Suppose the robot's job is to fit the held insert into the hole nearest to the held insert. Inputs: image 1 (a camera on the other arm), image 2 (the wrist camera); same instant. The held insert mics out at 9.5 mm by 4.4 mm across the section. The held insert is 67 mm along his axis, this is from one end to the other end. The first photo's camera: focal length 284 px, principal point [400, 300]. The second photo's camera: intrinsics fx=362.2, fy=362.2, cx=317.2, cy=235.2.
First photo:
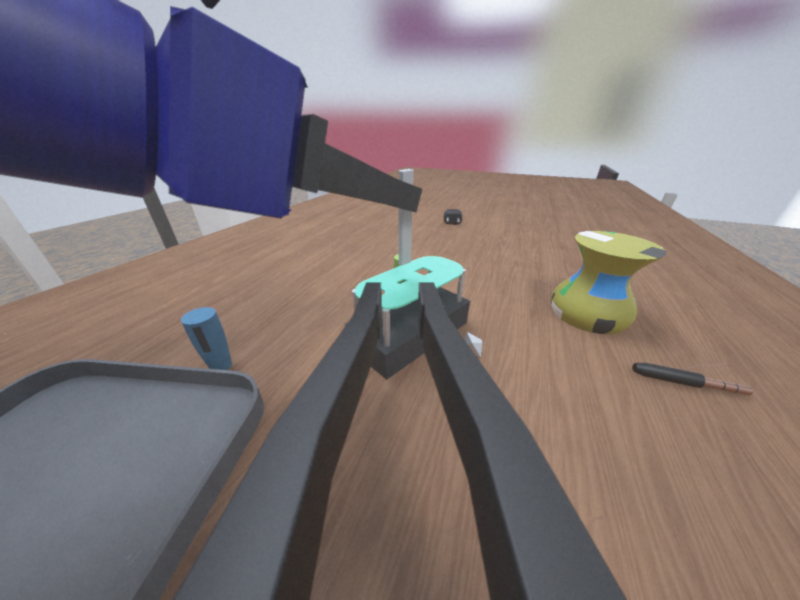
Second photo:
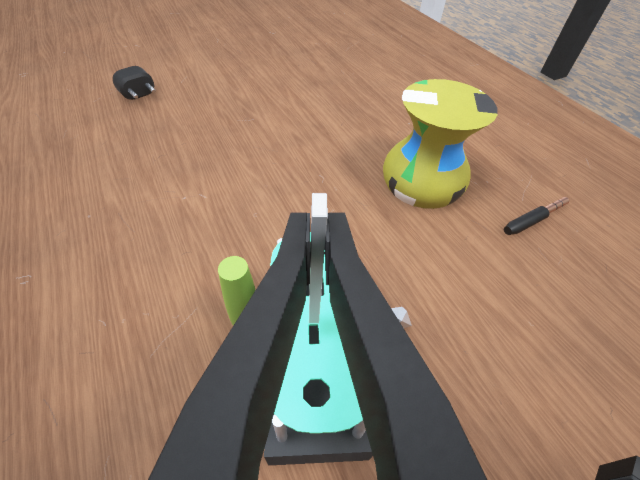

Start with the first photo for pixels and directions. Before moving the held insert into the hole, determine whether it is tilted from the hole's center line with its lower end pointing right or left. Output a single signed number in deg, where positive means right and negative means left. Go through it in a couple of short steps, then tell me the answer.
Lower end at [404, 263]
50 mm back along its center line: [405, 197]
If it were straight, that would be at [405, 197]
The difference has a component of 0.0 px left
At about 1.45 px/mm, that's 0.0 / 1.45 = 0.0 mm
Its rear end leans asin(0.0 / 50) = 0° that way
So: 0
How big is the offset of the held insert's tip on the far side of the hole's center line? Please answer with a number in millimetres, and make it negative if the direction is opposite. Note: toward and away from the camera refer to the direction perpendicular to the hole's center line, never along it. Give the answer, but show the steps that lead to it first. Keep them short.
The first photo: lower end at [404, 263], hole at [402, 280]
The second photo: lower end at [313, 313], hole at [313, 333]
Let g be the gap along the axis, d the offset away from the first photo's camera, and s the offset to the right in the first photo
s ≈ 1.8 mm
In the first photo it looks 13.5 mm out along the axis: 0.88 g + 0.47 d = 13.5
In the second photo it looks -0.5 mm across the axis (right is positive): -0.77 d + 0.64 s = -0.5
Solving: g = 14.2 mm, d = 2.1 mm
So: 2.1
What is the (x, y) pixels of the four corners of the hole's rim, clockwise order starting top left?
[395, 281], [404, 277], [408, 279], [399, 284]
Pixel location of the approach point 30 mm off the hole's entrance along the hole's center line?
[402, 245]
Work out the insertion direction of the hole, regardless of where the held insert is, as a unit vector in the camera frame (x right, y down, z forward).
[-0.01, 0.85, 0.53]
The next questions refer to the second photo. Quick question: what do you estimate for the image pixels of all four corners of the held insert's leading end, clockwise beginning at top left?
[309, 303], [319, 303], [319, 323], [308, 323]
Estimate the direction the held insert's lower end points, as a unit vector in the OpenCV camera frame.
[-0.03, 0.64, 0.77]
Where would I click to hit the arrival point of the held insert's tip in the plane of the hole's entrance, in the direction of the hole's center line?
[313, 328]
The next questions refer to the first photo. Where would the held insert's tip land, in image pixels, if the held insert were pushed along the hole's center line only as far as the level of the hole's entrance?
[404, 279]
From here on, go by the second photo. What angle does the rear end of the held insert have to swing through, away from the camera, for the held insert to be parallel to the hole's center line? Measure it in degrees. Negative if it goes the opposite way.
0
